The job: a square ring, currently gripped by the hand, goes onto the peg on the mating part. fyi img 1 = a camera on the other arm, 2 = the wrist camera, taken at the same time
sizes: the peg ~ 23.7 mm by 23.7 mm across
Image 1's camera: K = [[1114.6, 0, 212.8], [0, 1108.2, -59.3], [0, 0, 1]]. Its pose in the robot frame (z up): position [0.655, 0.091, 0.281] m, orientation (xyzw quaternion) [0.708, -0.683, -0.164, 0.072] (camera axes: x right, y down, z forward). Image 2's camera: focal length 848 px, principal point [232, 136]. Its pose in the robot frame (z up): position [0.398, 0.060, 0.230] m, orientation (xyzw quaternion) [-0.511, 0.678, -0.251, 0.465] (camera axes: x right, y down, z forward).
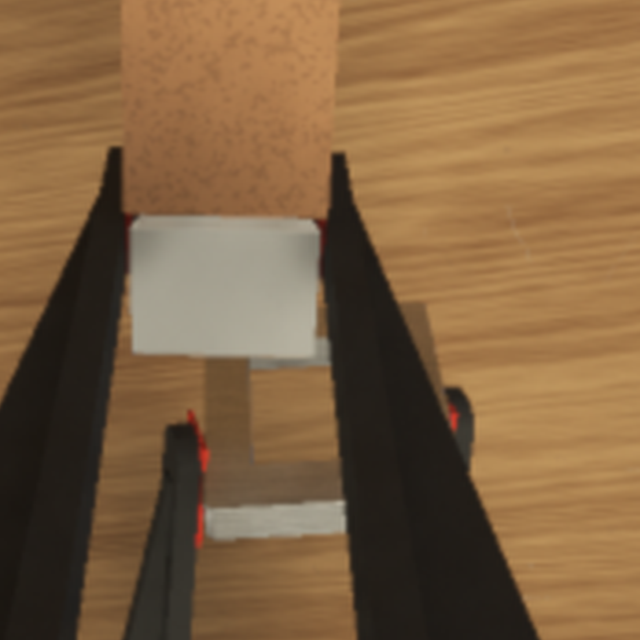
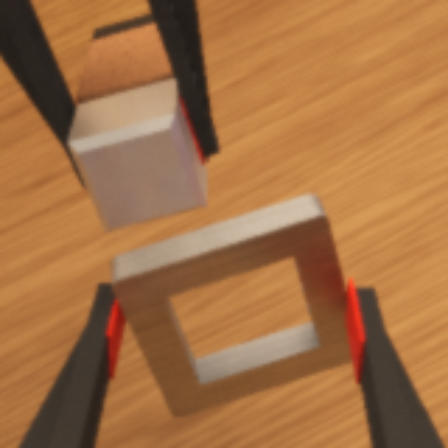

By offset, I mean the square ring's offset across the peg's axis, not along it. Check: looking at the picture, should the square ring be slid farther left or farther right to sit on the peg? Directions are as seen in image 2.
Farther left
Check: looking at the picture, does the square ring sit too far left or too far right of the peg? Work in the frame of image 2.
Too far right
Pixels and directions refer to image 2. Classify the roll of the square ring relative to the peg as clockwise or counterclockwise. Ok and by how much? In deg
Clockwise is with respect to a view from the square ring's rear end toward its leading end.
0°
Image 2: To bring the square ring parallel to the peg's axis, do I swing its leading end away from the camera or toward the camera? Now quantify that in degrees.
away, 6°
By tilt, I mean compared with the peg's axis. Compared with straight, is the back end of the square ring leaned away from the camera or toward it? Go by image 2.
Away from the camera
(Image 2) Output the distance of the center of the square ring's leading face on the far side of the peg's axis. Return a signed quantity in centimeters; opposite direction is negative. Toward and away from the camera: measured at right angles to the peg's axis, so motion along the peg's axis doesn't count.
+1.0
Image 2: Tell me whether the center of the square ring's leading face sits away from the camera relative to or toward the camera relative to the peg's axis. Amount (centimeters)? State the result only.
away, 1.0 cm
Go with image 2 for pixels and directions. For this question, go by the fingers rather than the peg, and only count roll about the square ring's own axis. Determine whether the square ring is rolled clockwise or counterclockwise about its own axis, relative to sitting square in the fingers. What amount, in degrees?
counterclockwise, 15°
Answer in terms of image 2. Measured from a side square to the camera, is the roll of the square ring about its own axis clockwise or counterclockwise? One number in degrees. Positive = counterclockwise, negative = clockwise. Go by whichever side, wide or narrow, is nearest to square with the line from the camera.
+3
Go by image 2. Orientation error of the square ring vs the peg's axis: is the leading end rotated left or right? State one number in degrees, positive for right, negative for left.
-8
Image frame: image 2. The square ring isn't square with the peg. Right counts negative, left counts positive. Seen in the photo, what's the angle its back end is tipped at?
-8°
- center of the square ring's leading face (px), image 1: [323, 395]
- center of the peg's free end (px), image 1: [223, 309]
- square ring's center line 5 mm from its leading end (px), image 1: [325, 417]
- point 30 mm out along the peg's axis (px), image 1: [220, 476]
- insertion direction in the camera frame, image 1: [0.01, -0.95, -0.33]
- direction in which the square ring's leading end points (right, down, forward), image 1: [-0.10, -0.89, -0.45]
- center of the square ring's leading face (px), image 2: [238, 298]
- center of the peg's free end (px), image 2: [138, 180]
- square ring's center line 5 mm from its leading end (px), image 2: [243, 317]
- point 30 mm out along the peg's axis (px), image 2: [129, 262]
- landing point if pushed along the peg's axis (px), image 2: [232, 219]
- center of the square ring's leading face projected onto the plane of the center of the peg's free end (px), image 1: [331, 248]
